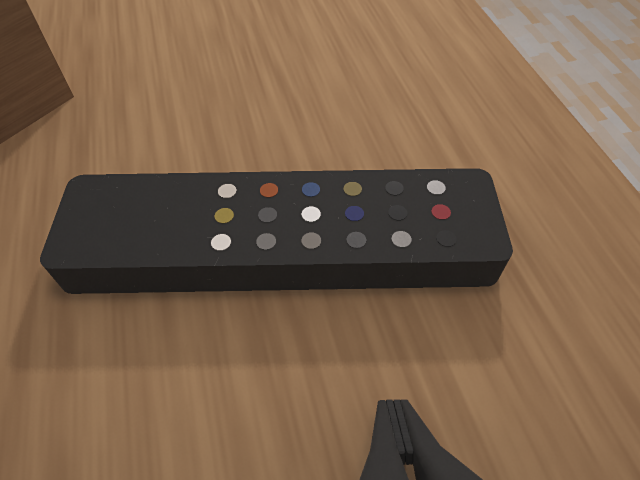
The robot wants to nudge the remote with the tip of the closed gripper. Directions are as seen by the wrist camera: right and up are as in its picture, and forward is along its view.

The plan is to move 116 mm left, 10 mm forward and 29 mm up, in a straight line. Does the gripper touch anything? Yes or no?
No
